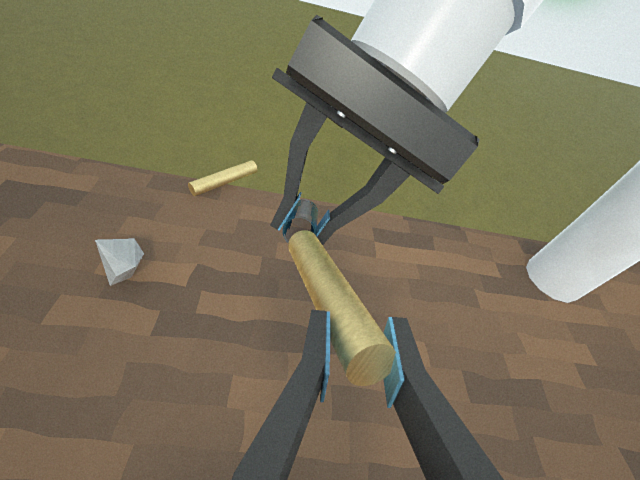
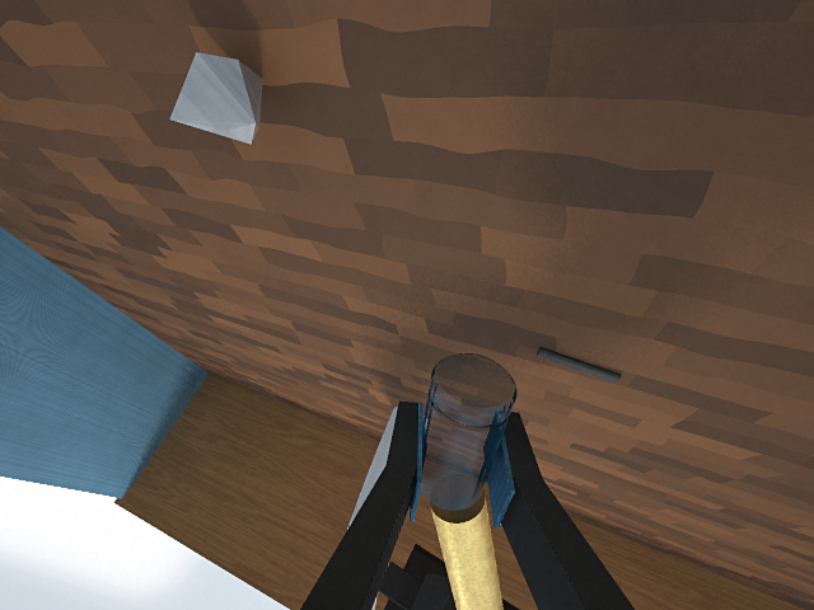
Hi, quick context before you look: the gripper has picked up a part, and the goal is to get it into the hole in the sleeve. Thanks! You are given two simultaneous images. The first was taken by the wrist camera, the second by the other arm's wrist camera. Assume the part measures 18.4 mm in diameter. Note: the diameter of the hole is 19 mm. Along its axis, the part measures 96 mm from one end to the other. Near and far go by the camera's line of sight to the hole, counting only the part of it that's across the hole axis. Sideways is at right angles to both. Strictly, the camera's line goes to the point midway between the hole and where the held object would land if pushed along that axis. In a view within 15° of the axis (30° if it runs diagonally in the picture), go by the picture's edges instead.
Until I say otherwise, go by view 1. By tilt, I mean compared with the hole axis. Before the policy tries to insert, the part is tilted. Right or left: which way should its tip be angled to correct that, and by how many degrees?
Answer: Right, 18 degrees
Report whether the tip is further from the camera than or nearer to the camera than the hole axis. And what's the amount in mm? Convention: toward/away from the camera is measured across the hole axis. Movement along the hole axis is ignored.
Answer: 2.3 mm further
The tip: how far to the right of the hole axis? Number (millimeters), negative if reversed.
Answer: +4.1
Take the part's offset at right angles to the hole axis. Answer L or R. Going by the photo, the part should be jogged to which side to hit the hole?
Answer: L
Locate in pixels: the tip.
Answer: (303, 244)
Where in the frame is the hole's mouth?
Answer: (299, 232)
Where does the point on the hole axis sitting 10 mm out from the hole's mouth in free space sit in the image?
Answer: (297, 237)
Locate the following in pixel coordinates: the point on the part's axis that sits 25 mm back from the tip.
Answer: (314, 264)
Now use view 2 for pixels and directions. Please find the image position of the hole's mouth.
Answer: (448, 475)
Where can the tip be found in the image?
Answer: (456, 497)
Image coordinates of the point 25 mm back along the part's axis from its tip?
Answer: (466, 544)
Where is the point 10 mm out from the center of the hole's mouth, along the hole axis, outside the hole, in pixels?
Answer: (444, 493)
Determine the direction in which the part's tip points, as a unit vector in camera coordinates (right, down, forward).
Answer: [-0.19, -0.88, -0.43]
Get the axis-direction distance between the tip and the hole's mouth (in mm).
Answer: 12.6
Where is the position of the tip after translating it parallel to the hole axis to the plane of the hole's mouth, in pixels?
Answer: (463, 474)
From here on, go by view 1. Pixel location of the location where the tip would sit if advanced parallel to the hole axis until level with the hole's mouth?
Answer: (304, 236)
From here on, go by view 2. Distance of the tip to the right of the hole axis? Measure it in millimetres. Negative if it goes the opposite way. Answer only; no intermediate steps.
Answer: +4.2
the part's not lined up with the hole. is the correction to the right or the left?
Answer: to the left
